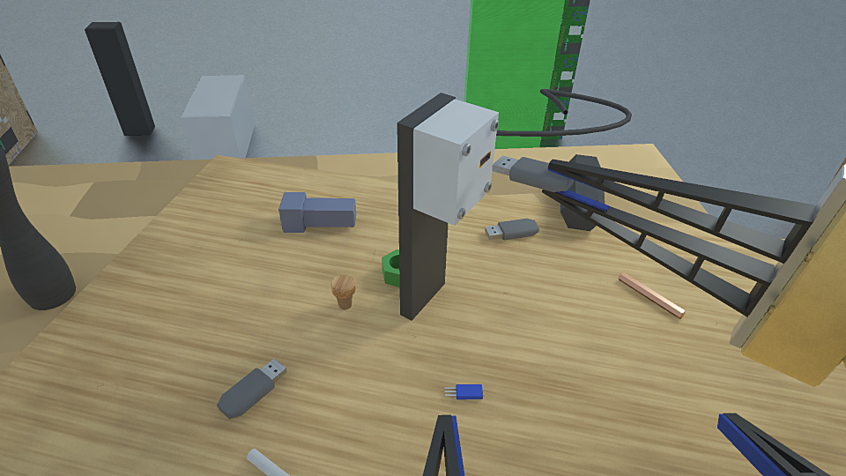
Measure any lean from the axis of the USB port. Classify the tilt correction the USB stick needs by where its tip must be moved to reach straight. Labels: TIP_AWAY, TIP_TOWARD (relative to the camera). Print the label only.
TIP_TOWARD
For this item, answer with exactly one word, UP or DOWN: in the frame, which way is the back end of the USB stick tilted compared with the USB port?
UP
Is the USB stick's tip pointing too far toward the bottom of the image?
Yes
